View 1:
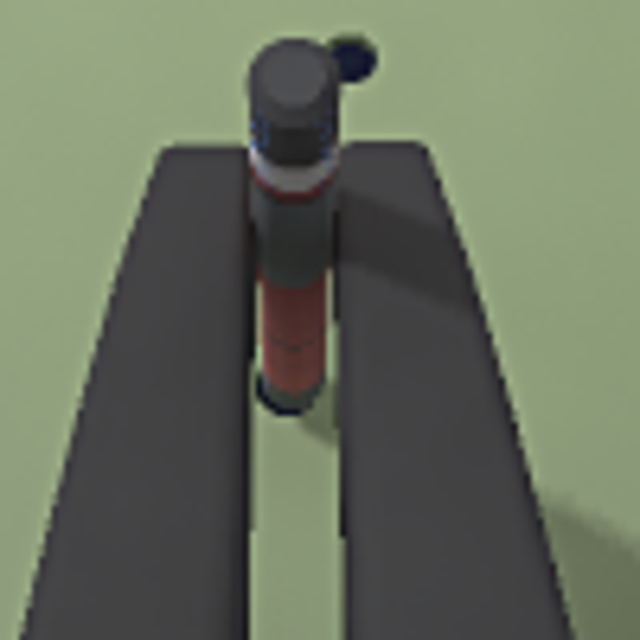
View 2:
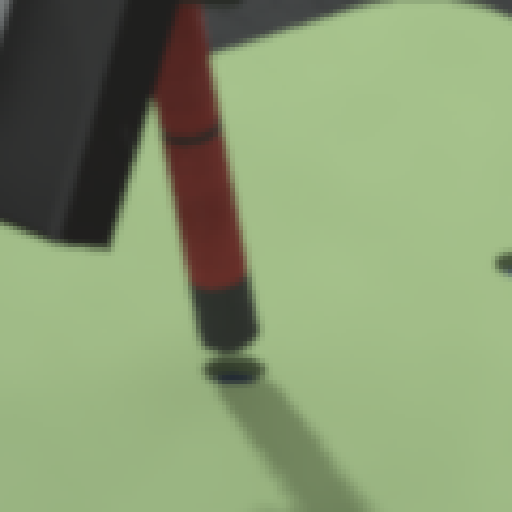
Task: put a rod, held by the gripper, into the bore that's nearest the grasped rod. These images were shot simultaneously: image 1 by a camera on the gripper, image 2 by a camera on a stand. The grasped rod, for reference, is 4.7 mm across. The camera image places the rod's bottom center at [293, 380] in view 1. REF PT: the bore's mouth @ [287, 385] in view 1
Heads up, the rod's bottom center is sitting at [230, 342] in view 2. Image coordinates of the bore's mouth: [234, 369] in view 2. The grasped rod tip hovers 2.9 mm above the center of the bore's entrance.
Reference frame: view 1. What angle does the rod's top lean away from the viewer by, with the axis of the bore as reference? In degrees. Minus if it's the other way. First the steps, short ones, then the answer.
If it were straight, the rod would be seen about 25° from end-on
It's seen about 12° from end-on
Its top leans 25 - 12 = 13° toward the viewer, so its bottom points away from the viewer
Answer: -13
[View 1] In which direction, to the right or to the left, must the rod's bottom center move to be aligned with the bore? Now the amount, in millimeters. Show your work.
Bottom at [293, 380], bore at [287, 385]
Gap along the axis ≈ 2.9 mm
Pushed straight in, it lands at [293, 397]
Its miss has a component of 6.5 px to the right
Scale that way ≈ 13.02 px/mm
Offset = 6.5 / 13.02 = 0.5 mm
Answer: 0.5 mm left
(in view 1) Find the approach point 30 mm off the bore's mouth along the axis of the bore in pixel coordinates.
[285, 184]
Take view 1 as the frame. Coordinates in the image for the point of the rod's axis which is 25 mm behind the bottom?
[294, 294]
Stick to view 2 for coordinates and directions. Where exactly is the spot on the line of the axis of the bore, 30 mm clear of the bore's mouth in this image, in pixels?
[233, 15]
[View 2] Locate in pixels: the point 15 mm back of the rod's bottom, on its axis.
[201, 185]
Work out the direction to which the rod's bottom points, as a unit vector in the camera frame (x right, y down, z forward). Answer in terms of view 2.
[0.06, 0.78, 0.62]
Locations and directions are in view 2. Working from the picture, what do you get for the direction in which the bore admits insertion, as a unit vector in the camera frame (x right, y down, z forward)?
[-0.06, 0.89, 0.46]
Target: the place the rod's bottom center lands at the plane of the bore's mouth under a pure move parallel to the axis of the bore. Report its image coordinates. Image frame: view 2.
[230, 376]
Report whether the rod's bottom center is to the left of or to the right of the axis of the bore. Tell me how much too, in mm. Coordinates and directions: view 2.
0.2 mm left
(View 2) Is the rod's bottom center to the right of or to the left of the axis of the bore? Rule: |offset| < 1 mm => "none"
none
